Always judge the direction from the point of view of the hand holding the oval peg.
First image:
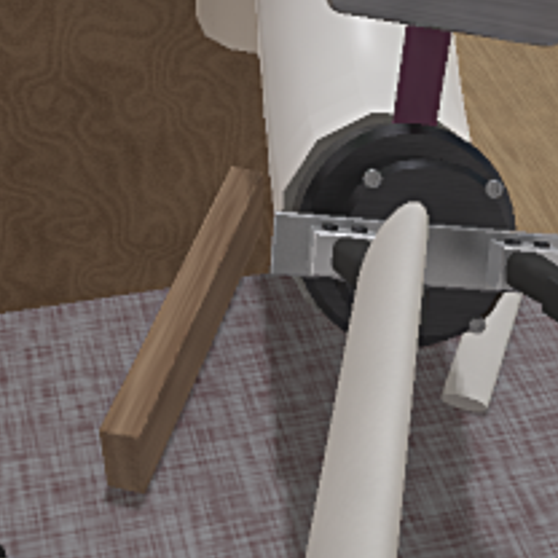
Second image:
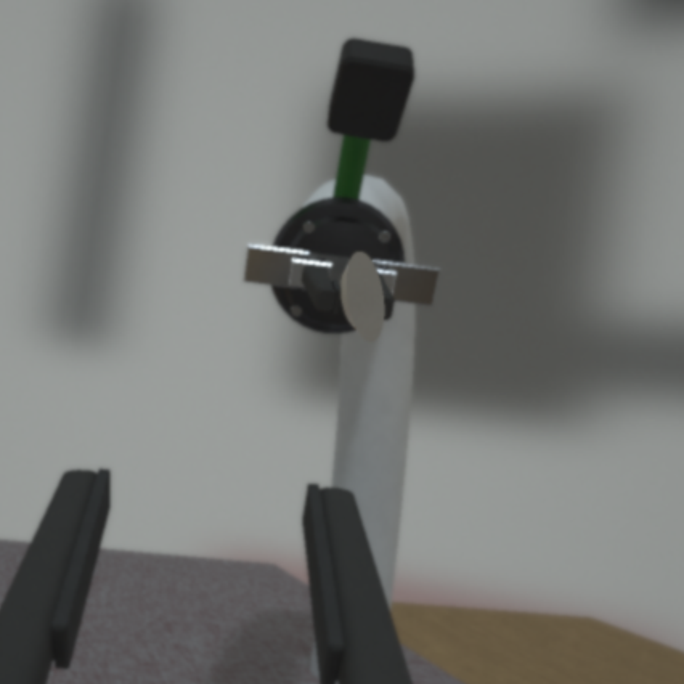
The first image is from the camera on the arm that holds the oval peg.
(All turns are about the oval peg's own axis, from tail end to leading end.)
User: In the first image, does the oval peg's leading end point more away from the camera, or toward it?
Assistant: away
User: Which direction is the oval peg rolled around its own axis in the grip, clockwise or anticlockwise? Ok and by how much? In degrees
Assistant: clockwise, 17.9°
